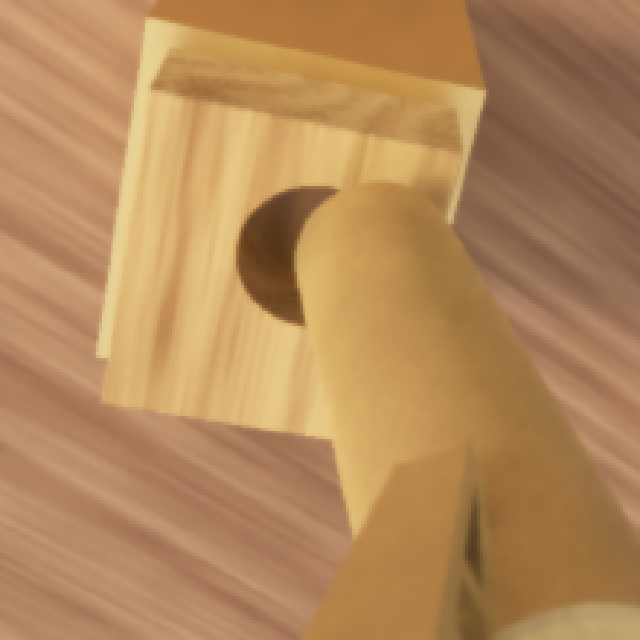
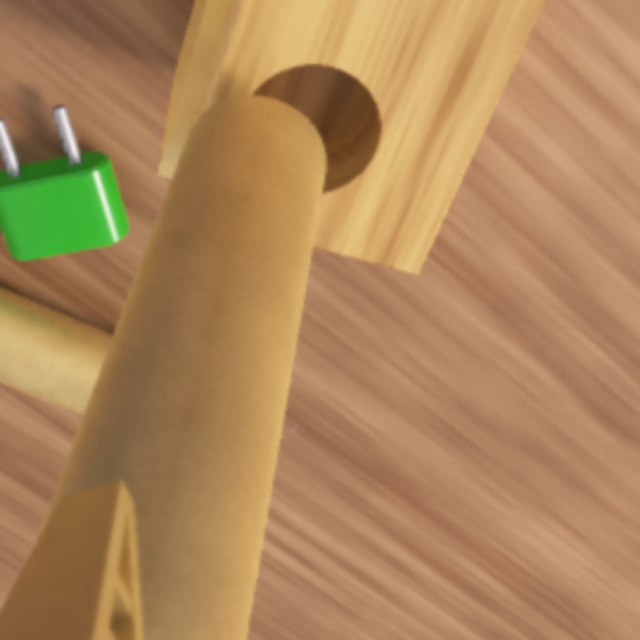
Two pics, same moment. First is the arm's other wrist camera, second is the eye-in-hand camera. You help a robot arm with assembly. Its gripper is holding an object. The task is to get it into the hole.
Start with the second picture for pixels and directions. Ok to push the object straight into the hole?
No. Tilt the object's rear end 8° right and 6° to the near side, pivoting on its tip. Move the object 0.0114 m right and 0.0018 m to the near side. Then slide it straight in.
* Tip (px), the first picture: (376, 259)
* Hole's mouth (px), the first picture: (315, 258)
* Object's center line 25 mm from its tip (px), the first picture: (397, 310)
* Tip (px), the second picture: (254, 160)
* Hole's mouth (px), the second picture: (310, 131)
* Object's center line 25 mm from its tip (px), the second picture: (235, 231)
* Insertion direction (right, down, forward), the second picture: [0.07, -0.54, 0.84]
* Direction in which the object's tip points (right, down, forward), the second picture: [0.20, -0.62, 0.76]
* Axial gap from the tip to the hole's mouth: 0.0078 m
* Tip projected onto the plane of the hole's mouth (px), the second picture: (254, 143)
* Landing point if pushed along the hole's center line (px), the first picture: (376, 240)
